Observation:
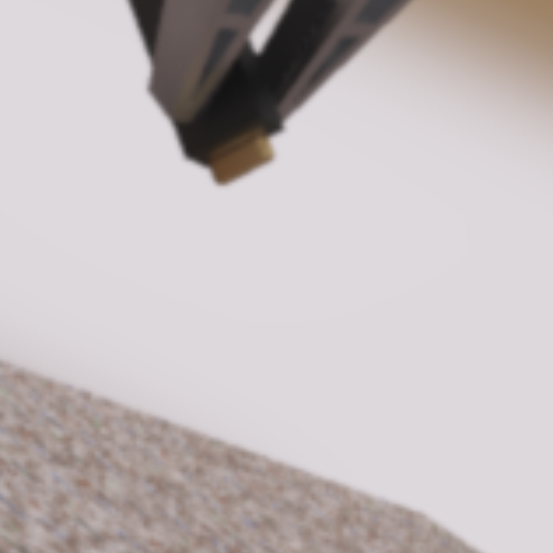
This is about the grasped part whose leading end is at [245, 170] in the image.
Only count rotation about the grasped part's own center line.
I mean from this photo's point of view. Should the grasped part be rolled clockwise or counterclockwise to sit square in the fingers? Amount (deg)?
24 deg counterclockwise

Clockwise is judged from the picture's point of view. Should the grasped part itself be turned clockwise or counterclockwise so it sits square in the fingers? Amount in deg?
24 deg counterclockwise

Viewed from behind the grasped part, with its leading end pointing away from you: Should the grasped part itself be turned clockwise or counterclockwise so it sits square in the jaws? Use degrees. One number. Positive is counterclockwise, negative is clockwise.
-24

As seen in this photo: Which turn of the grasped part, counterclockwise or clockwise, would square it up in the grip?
Counterclockwise
